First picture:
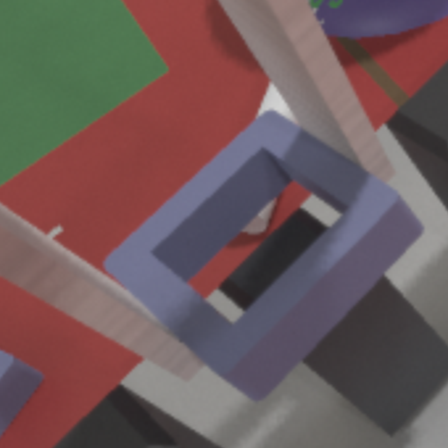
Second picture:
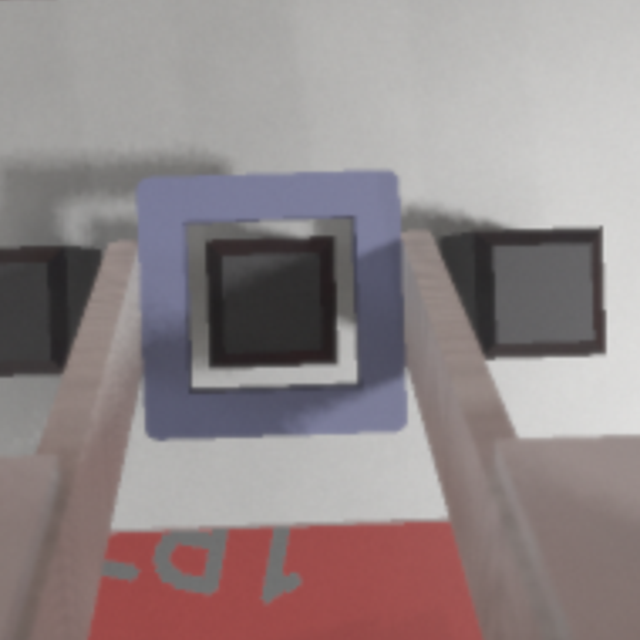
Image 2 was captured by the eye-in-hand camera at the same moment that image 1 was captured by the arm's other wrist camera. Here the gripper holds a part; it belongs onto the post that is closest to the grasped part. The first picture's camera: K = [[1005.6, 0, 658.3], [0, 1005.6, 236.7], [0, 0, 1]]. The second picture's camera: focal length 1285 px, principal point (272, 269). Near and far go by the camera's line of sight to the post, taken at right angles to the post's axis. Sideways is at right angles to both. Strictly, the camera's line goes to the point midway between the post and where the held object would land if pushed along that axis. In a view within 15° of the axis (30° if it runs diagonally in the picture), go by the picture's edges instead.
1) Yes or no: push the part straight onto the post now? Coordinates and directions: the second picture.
Yes. It's lined up and straight, so slide it straight on.
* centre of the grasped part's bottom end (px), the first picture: (281, 262)
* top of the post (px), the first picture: (283, 264)
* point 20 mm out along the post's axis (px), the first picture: (190, 174)
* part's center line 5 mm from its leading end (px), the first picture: (260, 241)
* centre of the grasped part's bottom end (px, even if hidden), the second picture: (272, 303)
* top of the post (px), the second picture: (272, 303)
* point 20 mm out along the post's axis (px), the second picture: (272, 308)
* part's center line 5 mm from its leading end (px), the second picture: (272, 304)
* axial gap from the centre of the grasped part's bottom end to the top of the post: 0.5 mm
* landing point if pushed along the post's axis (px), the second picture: (272, 303)
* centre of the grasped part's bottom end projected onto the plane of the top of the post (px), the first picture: (283, 264)
